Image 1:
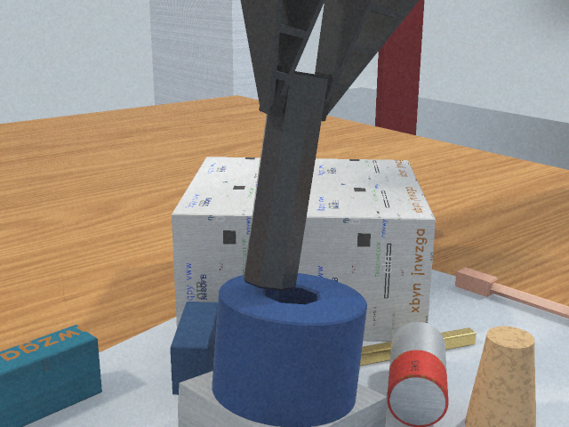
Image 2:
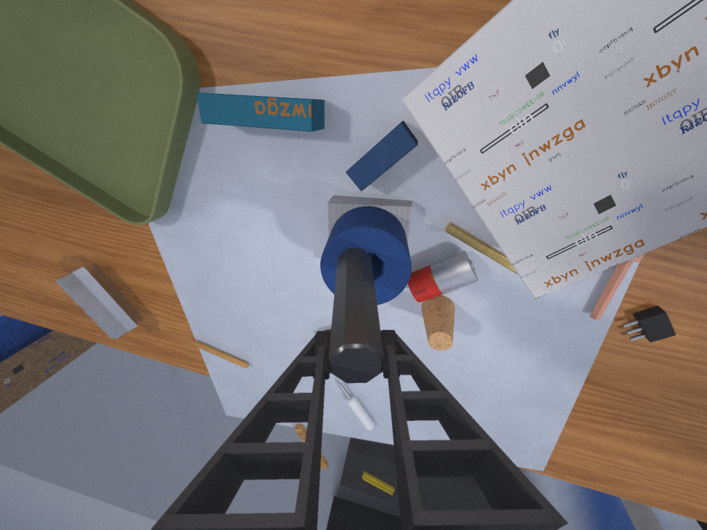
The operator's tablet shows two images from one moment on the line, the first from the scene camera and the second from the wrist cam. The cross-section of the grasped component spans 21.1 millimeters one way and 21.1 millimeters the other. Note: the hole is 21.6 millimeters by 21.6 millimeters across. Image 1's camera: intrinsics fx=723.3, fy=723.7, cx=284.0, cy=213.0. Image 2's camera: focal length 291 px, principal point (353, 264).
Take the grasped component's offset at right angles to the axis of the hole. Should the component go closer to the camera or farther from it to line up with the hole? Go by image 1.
Farther

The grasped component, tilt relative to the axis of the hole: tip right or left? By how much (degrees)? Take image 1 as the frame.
left, 3°

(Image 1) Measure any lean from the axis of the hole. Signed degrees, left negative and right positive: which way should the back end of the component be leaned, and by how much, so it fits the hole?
-3°

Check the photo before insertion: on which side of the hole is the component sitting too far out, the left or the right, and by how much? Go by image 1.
The left, 9.7 mm

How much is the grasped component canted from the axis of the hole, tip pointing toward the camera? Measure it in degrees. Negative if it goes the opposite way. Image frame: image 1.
4

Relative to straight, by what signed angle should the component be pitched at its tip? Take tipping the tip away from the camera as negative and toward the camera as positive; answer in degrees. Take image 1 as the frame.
-4°
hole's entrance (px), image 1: (291, 293)
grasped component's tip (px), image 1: (269, 283)
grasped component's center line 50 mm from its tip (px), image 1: (287, 161)
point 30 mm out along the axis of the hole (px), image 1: (298, 223)
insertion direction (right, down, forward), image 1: [-0.09, 0.97, 0.23]
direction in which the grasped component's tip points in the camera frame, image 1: [-0.15, 0.98, 0.16]
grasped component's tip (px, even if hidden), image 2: (354, 262)
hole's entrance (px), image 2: (366, 268)
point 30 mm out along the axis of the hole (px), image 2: (364, 293)
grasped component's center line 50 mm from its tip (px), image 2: (355, 310)
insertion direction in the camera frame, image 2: [0.08, -0.48, 0.87]
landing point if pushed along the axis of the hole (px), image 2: (355, 259)
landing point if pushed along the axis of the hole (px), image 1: (268, 292)

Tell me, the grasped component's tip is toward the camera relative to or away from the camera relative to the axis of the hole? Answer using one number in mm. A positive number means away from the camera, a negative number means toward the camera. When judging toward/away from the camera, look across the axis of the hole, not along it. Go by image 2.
-5.4
